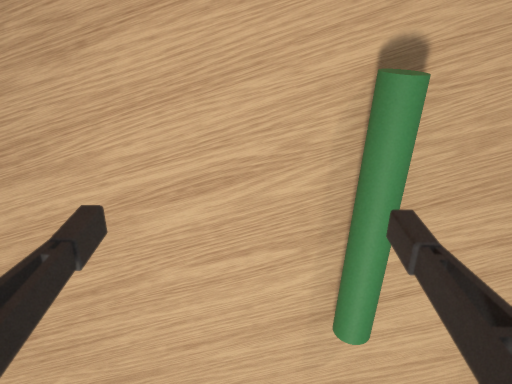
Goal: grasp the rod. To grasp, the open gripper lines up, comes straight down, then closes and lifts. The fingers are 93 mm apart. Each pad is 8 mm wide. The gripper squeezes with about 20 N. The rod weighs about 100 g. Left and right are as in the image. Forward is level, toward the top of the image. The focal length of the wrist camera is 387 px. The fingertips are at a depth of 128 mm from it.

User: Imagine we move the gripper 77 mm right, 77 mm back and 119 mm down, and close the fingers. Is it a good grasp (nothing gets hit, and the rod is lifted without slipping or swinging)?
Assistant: Yes.

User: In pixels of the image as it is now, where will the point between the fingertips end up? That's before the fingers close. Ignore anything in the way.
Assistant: (363, 236)

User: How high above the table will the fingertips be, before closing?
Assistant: 5 mm

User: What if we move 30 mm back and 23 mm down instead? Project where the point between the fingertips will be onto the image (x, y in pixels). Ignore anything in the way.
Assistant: (249, 258)

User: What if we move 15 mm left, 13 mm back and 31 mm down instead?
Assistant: (212, 212)

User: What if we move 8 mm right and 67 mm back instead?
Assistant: (267, 369)

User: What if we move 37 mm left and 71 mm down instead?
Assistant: (175, 153)

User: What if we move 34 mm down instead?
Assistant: (249, 181)

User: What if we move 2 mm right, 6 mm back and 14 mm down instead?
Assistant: (252, 217)

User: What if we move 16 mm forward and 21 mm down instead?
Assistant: (248, 153)
